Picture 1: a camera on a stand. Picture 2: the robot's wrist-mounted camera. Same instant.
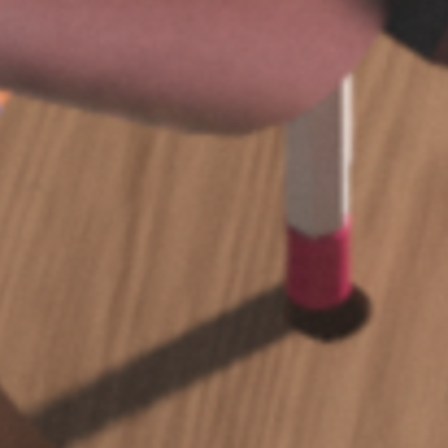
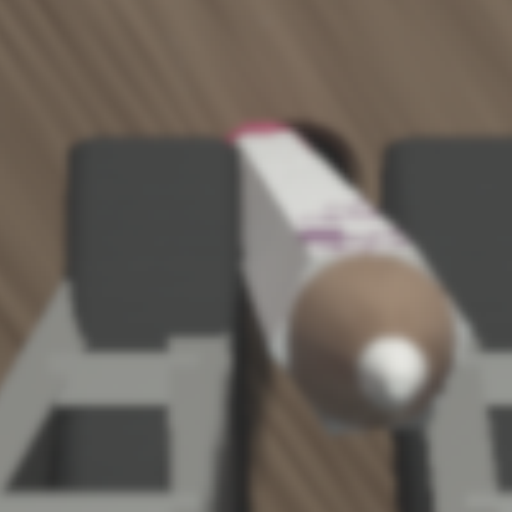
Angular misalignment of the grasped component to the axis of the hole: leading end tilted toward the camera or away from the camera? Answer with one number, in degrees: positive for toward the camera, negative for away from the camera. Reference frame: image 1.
0
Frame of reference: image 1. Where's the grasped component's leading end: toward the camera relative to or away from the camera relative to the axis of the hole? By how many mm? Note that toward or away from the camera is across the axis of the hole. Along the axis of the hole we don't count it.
away, 2.7 mm
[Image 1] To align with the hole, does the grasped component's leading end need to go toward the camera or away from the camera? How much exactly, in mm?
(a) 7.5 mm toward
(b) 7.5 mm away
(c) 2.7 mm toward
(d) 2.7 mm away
c
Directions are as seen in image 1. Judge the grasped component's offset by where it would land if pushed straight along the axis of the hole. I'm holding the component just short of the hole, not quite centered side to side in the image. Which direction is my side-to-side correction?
Rightward.
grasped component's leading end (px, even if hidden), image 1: (317, 291)
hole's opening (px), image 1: (327, 310)
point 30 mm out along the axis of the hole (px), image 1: (327, 108)
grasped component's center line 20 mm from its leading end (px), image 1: (317, 158)
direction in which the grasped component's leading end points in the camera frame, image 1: [-0.03, 0.73, 0.69]
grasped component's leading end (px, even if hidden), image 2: (261, 171)
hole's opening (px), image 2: (298, 188)
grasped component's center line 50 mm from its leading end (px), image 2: (295, 223)
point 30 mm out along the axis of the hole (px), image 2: (322, 219)
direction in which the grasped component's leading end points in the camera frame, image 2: [0.00, 0.16, 0.99]
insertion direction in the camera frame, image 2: [0.00, 0.16, 0.99]
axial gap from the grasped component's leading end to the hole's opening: 0.2 mm
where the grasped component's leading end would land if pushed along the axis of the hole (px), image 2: (261, 171)
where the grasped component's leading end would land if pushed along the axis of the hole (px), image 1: (317, 292)
